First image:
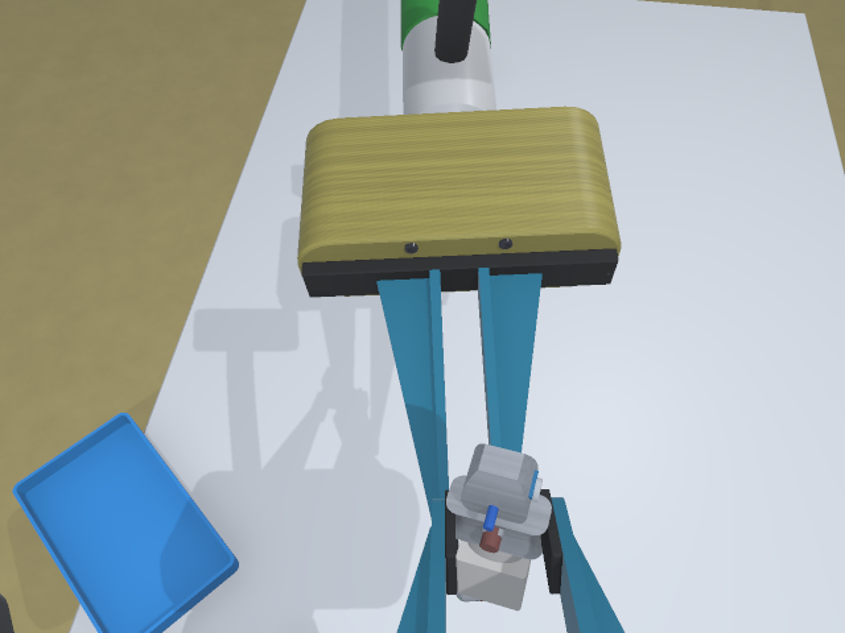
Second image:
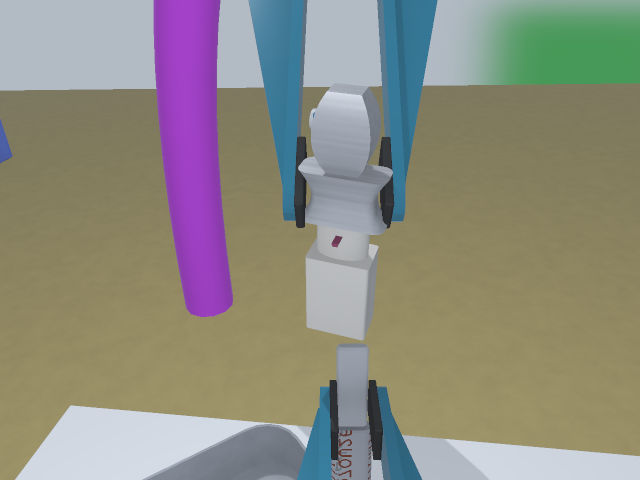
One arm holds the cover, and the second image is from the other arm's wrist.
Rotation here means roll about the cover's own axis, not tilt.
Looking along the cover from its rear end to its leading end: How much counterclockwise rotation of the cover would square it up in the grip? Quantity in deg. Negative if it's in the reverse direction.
17
